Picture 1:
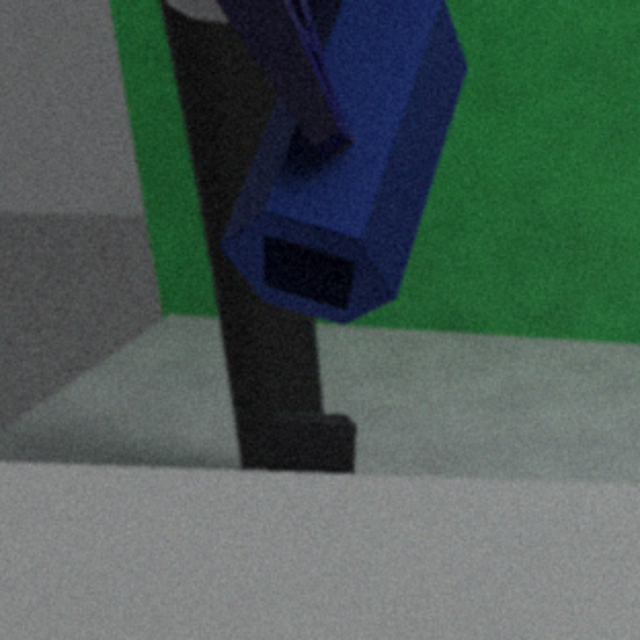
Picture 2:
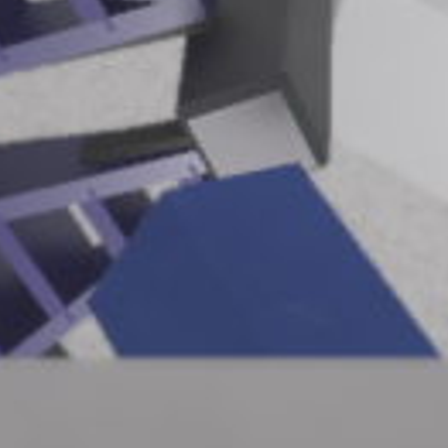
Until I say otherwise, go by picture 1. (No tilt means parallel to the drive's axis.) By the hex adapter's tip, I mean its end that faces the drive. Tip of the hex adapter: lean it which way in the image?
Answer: Right

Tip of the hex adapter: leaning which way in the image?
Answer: Left

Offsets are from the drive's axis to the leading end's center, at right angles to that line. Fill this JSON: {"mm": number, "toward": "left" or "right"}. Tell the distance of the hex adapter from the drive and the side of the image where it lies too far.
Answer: {"mm": 1.4, "toward": "left"}

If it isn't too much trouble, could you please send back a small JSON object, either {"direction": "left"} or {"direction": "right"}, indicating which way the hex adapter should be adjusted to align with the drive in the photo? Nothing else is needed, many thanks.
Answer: {"direction": "right"}

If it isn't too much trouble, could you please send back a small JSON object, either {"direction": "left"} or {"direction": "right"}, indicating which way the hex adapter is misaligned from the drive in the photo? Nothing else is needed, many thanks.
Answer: {"direction": "left"}

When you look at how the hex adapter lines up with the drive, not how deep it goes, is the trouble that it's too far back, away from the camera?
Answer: No

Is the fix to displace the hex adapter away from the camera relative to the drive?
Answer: Yes

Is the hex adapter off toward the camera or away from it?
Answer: toward

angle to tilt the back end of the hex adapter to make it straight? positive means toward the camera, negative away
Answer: +25°

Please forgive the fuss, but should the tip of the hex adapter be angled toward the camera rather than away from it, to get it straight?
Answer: No
